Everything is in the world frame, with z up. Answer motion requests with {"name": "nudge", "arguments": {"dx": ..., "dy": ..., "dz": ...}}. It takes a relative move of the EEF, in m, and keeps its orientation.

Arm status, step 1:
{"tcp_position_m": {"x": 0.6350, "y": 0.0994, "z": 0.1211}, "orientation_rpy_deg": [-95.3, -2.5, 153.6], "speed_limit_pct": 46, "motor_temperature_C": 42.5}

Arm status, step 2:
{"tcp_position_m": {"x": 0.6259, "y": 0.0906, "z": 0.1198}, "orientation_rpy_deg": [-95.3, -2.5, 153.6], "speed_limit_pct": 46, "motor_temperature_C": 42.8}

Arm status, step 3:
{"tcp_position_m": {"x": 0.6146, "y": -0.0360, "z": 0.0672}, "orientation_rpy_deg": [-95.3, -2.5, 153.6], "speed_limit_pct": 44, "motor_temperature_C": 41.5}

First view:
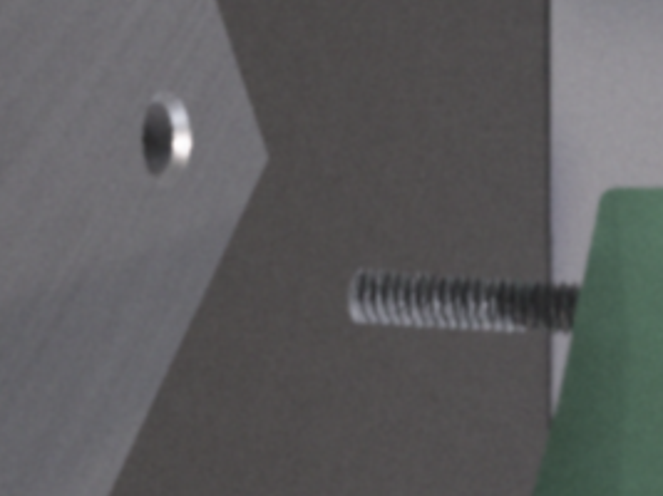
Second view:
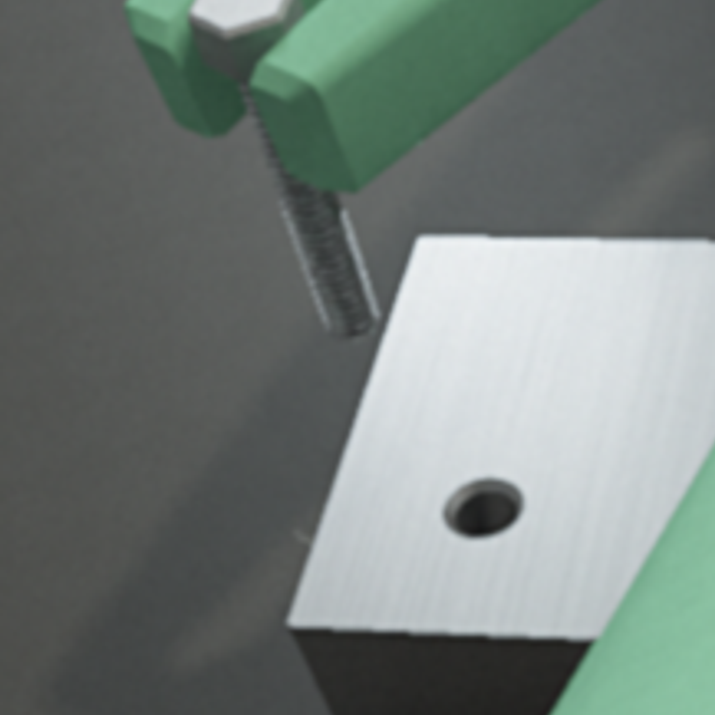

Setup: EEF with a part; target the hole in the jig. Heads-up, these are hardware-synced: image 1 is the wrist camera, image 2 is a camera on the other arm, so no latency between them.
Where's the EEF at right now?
{"x": 0.6146, "y": -0.0360, "z": 0.0672}

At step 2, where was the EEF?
{"x": 0.6259, "y": 0.0906, "z": 0.1198}

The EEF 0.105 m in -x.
{"name": "nudge", "arguments": {"dx": -0.1050, "dy": 0.0000, "dz": 0.0000}}

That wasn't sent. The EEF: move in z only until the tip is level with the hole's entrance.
{"name": "nudge", "arguments": {"dx": 0.0000, "dy": 0.0000, "dz": -0.0170}}
